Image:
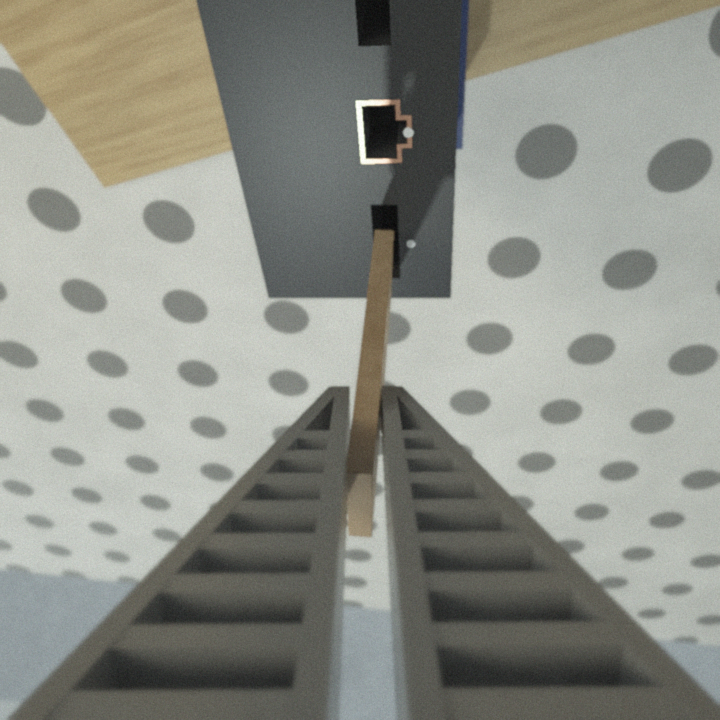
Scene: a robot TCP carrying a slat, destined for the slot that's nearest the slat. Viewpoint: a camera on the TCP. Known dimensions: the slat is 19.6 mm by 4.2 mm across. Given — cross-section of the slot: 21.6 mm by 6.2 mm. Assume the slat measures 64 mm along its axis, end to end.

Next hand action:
Roll the slat 4° counterclockwise, as seen from its rear end. Shift the slat 2 mm to the near side. Then push it straight in.
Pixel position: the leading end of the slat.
[383, 265]
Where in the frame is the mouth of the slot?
[386, 243]
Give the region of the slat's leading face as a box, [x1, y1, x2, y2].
[374, 229, 393, 297]
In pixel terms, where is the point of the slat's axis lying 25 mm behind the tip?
[376, 339]
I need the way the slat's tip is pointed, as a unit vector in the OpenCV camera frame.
[0.08, -0.71, 0.70]
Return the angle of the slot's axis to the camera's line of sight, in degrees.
37
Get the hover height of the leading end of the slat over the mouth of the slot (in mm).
6
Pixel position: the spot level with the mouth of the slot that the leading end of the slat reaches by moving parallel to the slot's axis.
[384, 250]
